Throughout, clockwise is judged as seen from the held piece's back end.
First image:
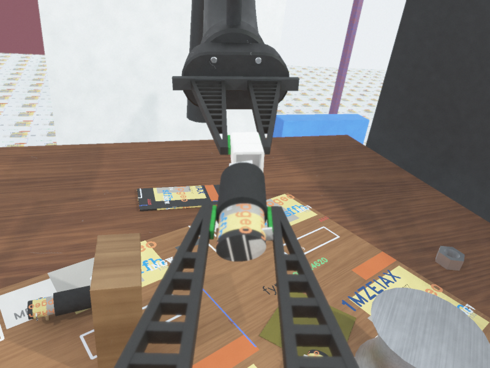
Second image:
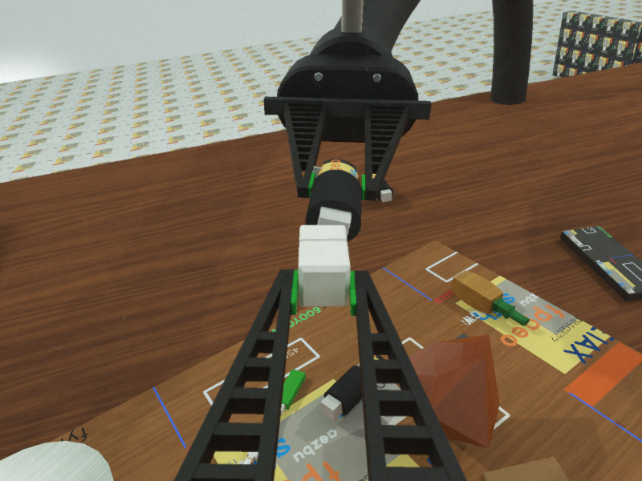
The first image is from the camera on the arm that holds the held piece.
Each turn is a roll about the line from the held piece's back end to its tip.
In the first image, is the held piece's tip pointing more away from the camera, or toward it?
away
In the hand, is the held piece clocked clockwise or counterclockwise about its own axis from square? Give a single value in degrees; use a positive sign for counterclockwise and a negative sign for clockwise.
10
